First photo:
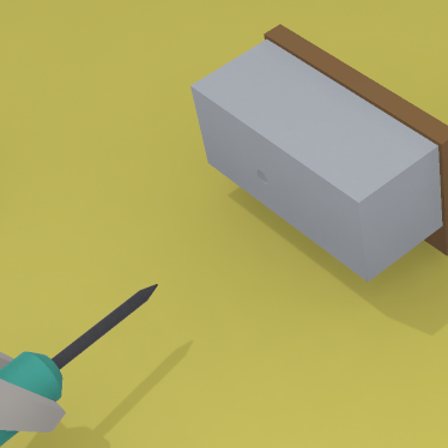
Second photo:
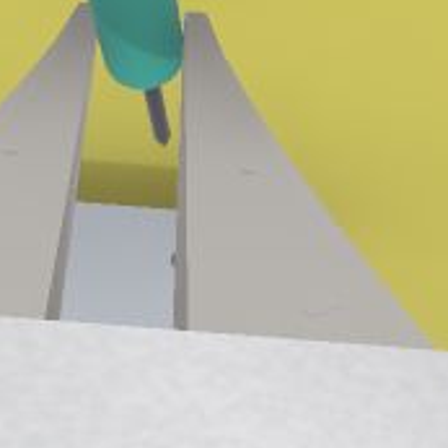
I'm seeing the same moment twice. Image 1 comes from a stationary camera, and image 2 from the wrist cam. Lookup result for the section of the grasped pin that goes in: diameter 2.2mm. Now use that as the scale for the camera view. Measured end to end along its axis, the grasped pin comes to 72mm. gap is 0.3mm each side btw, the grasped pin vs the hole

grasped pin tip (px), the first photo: (157, 284)
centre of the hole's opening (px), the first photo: (262, 176)
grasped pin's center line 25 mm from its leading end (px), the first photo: (44, 373)
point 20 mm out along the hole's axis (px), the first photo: (173, 236)
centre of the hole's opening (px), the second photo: (180, 260)
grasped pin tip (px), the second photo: (164, 145)
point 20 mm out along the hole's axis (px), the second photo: (190, 197)
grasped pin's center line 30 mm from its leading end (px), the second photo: (140, 34)
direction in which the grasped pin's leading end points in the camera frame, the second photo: [0.08, 0.54, 0.84]
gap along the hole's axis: 27.3 mm
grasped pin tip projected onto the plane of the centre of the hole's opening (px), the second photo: (153, 236)
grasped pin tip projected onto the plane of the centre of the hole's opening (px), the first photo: (279, 200)
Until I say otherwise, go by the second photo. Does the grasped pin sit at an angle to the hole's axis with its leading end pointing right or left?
right
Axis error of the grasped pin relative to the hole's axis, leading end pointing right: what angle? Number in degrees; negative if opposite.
8
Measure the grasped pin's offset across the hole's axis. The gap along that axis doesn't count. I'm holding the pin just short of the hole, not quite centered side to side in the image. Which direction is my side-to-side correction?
Rightward.
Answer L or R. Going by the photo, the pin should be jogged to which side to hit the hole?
R
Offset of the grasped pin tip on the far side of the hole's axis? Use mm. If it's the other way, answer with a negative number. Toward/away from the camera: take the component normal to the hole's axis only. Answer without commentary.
3.0
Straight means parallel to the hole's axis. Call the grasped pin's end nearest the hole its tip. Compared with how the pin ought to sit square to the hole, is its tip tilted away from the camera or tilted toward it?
Away from the camera
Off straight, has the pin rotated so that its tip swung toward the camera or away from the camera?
Away from the camera
